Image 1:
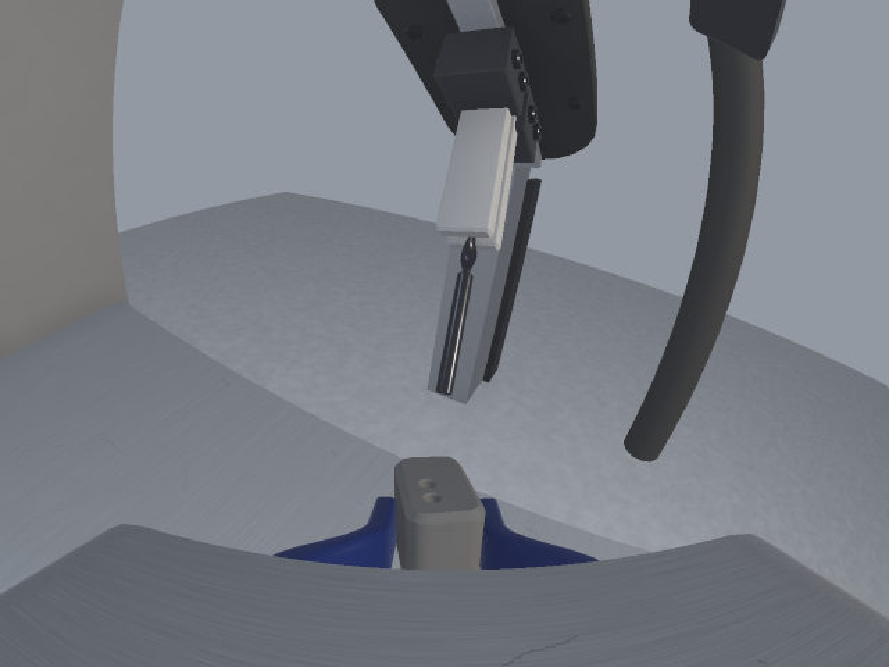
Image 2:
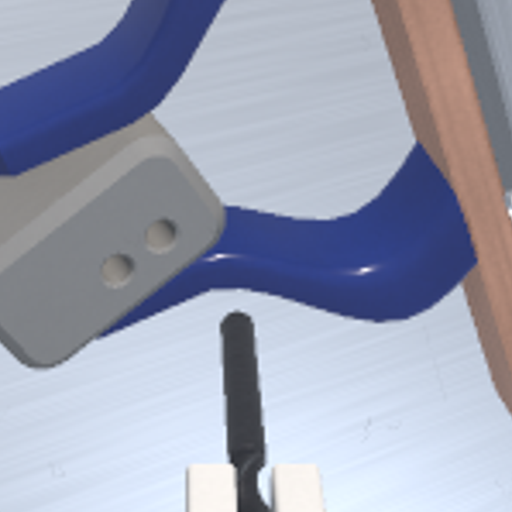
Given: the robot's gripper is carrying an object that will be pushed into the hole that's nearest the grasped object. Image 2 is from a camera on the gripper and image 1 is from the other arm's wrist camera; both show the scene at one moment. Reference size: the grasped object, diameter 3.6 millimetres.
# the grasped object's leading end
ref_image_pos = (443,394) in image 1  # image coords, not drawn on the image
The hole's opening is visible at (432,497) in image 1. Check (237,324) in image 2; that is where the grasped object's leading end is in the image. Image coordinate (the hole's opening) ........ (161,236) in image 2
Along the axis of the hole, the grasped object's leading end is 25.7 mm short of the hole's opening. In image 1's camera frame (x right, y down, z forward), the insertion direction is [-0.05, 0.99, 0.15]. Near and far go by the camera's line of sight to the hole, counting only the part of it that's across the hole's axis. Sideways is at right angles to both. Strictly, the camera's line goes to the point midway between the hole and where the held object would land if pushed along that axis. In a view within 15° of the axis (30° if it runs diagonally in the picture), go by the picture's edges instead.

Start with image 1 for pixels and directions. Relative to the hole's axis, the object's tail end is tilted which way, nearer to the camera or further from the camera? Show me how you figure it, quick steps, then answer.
If it were straight, the object would be seen about 73° from end-on
It's seen about 90° from end-on
Its tail end leans 90 - 73 = 17° further from the camera, so its leading end points nearer to the camera
So: Further
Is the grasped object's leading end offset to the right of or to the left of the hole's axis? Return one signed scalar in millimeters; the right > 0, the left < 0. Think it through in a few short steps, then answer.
Leading end at (443,394), hole at (432,497)
Gap along the axis ≈ 25.7 mm
Pushed straight in, it lands at (438,499)
Its miss has a component of 5.7 px to the right
Scale that way ≈ 4.33 px/mm
Offset = 5.7 / 4.33 = 1.3 mm
So: 1.3
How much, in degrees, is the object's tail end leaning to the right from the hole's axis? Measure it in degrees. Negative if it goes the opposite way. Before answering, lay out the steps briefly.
Leading end at (443,394)
30 mm back along its center line: (468,259)
If it were straight, that would be at (450,249)
The difference has a component of 19.3 px to the right
At about 4.73 px/mm, that's 19.3 / 4.73 = 4.1 mm
Its tail end leans asin(4.1 / 30) = 8° that way, so its leading end points to the left
So: 8
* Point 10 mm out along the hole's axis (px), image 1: (434,459)
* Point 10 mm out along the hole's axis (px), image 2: (188,272)
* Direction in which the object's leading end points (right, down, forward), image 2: [0.00, -0.50, 0.86]
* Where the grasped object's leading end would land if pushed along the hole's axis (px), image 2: (162,225)
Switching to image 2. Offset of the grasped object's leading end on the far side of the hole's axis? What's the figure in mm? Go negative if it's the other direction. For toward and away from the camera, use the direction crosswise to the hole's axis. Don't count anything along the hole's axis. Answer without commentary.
-1.2
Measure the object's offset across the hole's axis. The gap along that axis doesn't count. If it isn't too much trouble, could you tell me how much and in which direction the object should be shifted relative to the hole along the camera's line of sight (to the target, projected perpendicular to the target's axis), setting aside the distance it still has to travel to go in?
1.2 mm away from the camera
